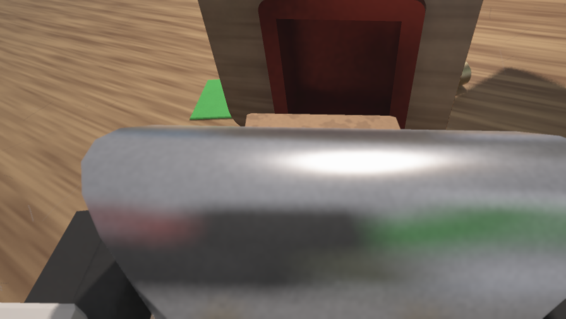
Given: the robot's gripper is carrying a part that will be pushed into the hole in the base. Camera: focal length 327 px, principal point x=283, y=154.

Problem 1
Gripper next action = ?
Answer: Tilt the part's rear end 18° to the left and 6° away from the viewer, pivoting on its leading end. Turn it 7° anticlockwise, as seen from its rear end. Move the part 3 mm to the left and 7 mm toward the viewer. Then push it straight in.

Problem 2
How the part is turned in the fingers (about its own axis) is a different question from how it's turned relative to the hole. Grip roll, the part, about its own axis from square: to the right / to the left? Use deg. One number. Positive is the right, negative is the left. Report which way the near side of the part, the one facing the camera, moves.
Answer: 0

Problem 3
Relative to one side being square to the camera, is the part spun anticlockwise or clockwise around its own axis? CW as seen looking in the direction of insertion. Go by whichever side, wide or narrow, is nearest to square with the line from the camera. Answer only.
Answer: clockwise

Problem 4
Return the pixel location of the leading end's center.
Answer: x=314, y=163

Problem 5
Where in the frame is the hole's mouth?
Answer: x=335, y=76

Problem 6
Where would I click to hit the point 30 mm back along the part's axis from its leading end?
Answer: x=326, y=299

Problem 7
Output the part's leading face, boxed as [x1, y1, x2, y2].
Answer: [251, 113, 389, 202]

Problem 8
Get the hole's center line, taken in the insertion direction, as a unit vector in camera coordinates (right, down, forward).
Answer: [0.33, -0.68, 0.66]

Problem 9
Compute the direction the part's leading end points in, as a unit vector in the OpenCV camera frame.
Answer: [0.01, -0.69, 0.72]

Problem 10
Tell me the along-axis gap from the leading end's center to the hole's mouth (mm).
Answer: 24 mm

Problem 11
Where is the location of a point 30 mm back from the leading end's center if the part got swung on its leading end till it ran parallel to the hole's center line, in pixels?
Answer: x=266, y=291

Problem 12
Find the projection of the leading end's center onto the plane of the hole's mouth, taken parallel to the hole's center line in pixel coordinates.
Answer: x=338, y=101

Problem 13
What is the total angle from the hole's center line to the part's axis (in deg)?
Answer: 19°
